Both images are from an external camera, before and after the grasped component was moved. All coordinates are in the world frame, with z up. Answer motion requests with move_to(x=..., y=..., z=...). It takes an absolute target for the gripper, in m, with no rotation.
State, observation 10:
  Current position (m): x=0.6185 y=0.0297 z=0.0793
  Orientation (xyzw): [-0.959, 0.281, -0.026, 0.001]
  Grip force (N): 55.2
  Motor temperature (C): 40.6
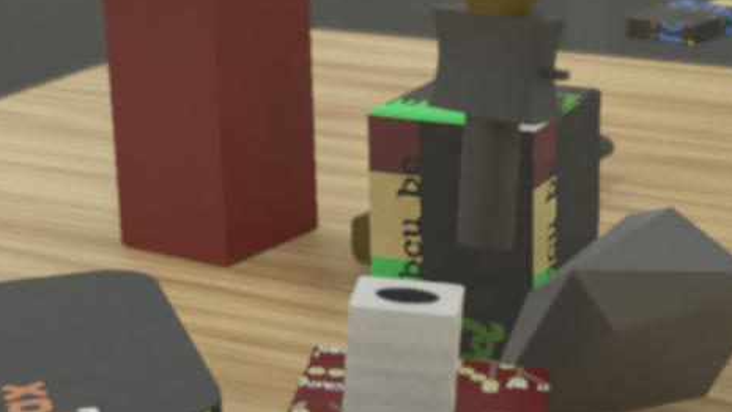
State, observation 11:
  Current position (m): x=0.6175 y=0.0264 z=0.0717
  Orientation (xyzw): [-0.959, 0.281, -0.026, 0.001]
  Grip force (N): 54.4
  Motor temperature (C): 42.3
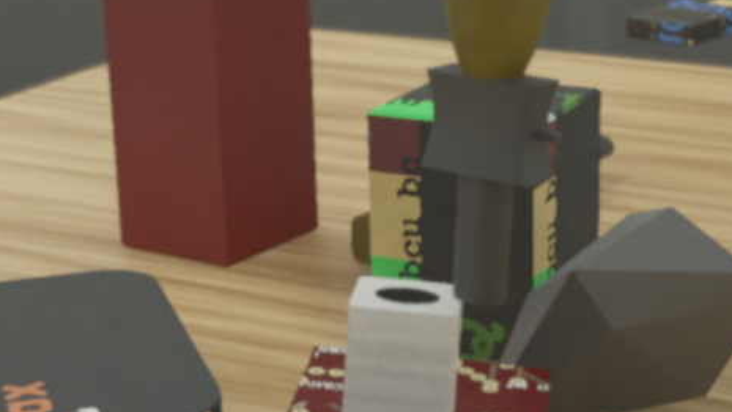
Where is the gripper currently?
x=0.6175 y=0.0264 z=0.0717

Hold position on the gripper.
move_to(x=0.6175, y=0.0264, z=0.0717)
